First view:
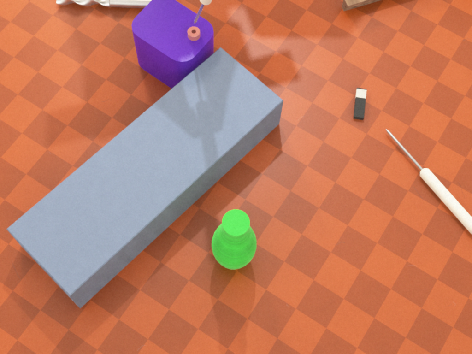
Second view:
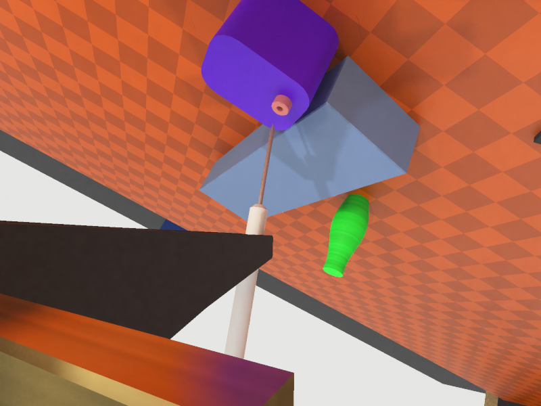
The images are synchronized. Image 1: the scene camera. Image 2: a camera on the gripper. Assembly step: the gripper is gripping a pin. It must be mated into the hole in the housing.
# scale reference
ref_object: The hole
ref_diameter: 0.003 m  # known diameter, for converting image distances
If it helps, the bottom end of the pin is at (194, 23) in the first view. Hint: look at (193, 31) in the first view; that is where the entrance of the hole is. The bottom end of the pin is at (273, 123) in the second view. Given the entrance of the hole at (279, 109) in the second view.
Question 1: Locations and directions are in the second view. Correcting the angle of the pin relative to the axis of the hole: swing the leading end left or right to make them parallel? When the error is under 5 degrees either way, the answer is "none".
Right
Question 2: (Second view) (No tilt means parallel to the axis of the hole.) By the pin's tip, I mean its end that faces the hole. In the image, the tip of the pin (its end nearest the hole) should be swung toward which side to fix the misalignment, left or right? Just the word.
right
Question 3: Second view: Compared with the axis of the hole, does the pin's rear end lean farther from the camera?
Yes
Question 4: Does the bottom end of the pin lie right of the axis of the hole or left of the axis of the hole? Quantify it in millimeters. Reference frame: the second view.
Right, 0.6 mm
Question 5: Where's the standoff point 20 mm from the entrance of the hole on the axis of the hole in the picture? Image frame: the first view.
(192, 13)
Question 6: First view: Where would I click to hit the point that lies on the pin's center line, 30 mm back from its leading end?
(202, 5)
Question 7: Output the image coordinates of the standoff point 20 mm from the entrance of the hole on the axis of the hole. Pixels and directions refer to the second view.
(262, 141)
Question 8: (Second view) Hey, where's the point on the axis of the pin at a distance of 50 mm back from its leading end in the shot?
(254, 233)
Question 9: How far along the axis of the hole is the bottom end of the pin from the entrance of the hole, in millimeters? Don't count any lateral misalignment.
8.9 mm
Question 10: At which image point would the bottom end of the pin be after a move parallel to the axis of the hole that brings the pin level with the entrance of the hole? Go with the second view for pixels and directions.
(281, 109)
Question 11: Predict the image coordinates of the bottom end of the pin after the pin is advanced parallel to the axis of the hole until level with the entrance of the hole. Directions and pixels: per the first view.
(194, 31)
